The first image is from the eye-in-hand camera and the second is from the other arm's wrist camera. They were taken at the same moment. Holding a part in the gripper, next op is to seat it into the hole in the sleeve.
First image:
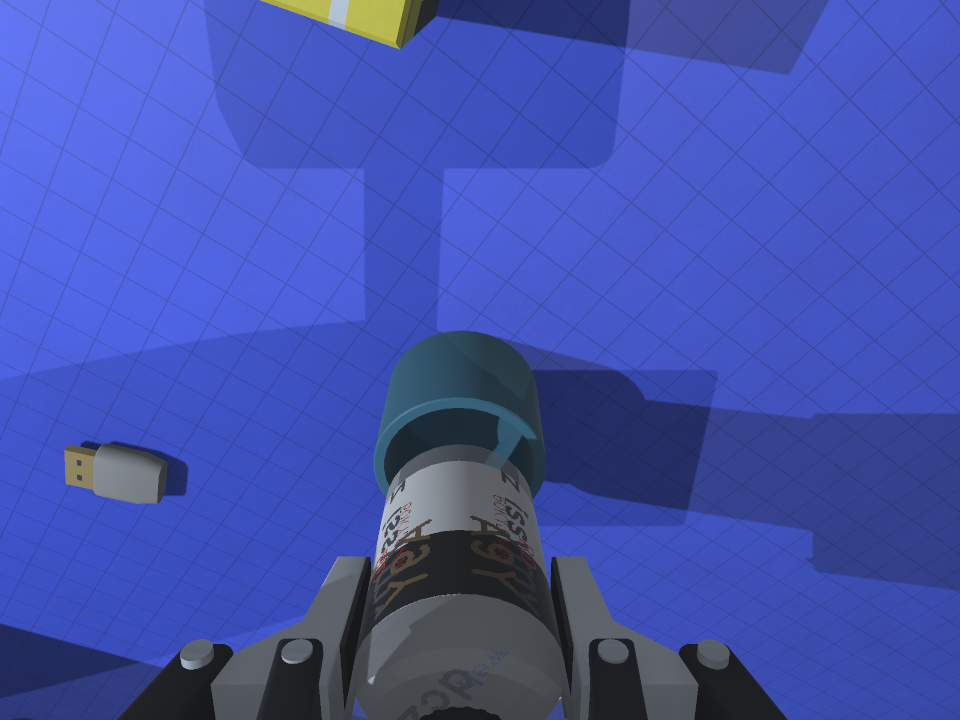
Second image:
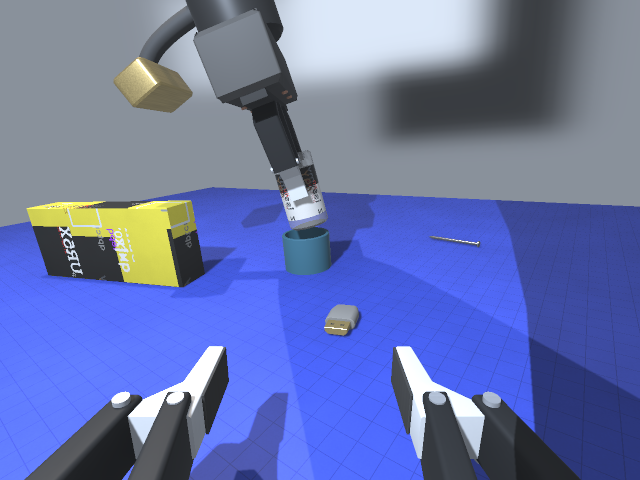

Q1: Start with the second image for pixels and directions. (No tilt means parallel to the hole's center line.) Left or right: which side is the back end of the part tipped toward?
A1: Left
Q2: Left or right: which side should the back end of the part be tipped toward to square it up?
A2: Right
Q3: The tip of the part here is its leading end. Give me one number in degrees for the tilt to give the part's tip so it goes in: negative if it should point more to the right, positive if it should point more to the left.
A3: +11°
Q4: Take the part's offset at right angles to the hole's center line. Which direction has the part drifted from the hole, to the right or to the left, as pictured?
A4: It has drifted to the right.
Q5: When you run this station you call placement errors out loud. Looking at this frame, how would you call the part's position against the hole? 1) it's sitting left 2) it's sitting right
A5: 2
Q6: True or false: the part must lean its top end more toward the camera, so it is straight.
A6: True
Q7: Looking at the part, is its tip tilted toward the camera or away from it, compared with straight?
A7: toward
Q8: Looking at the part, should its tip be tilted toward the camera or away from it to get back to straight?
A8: away
